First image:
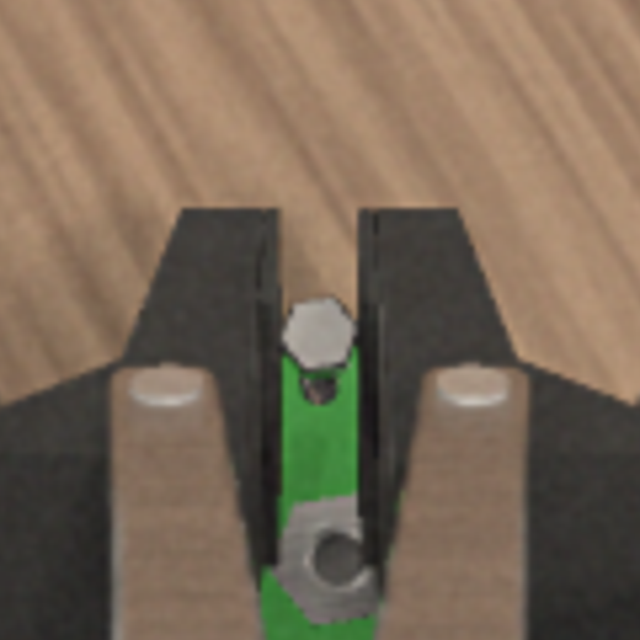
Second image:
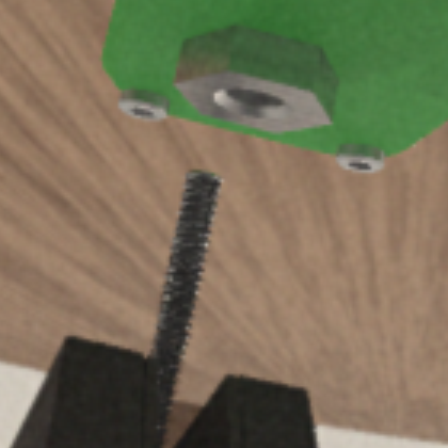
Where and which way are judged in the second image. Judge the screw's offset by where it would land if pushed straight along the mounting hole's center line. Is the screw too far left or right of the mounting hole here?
left
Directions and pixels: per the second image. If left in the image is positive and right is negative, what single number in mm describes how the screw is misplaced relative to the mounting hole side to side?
+3.2 mm
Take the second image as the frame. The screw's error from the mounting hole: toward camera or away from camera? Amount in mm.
Away from camera, 17.1 mm.
